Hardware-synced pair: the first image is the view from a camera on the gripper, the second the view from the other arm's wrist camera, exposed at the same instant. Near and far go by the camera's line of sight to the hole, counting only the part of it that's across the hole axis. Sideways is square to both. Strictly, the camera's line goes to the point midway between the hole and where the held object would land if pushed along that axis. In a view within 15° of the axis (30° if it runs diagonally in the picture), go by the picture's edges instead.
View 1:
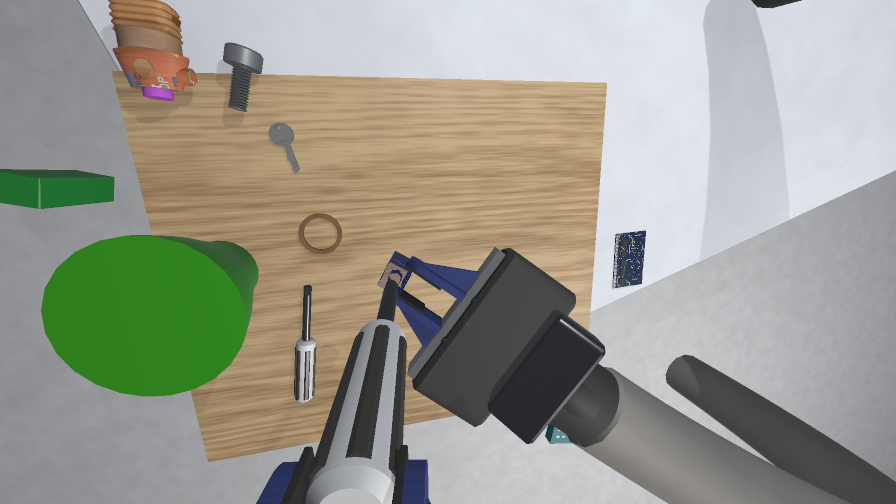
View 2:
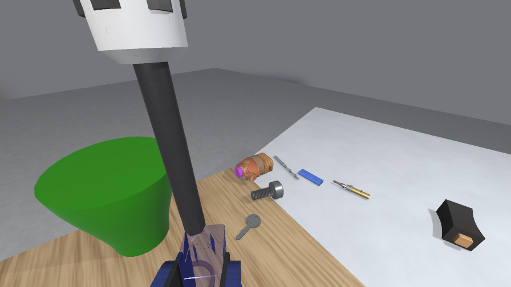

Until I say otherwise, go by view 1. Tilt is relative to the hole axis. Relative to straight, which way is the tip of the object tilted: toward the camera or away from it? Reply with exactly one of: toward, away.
toward
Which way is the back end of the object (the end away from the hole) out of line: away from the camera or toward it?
Away from the camera
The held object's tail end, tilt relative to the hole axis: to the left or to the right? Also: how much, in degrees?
right, 3 degrees
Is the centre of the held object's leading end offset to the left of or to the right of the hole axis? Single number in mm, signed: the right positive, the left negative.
-0.5
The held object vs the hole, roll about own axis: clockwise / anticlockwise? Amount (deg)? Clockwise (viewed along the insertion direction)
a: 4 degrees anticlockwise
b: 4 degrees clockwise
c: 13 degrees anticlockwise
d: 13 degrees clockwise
c
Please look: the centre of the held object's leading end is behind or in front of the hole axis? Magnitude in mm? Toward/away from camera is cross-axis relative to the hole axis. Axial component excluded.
behind, 2.3 mm
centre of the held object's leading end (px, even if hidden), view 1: (391, 285)
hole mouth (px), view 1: (394, 279)
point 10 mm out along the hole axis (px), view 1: (393, 283)
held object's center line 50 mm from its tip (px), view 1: (384, 322)
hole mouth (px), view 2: (203, 239)
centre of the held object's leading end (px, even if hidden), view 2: (195, 228)
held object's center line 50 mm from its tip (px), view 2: (164, 111)
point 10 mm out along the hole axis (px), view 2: (200, 222)
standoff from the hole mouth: 6.8 mm
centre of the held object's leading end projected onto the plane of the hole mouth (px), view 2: (197, 240)
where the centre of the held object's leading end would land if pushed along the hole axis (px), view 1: (392, 282)
